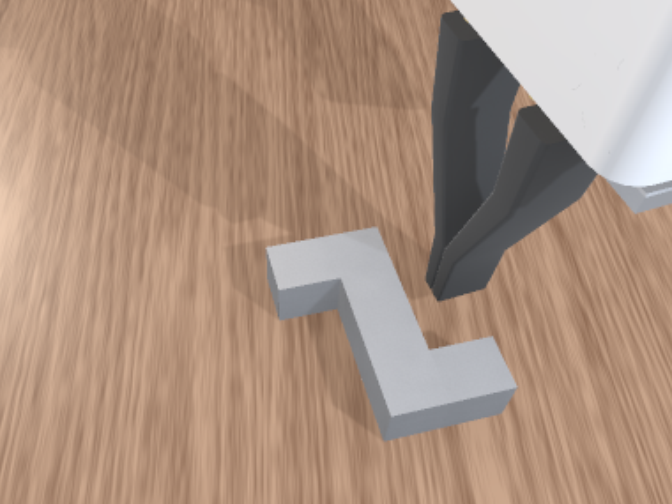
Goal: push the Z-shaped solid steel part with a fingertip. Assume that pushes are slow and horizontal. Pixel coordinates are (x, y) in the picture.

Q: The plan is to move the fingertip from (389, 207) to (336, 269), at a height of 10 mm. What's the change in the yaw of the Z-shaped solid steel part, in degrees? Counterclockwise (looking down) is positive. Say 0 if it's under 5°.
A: 20
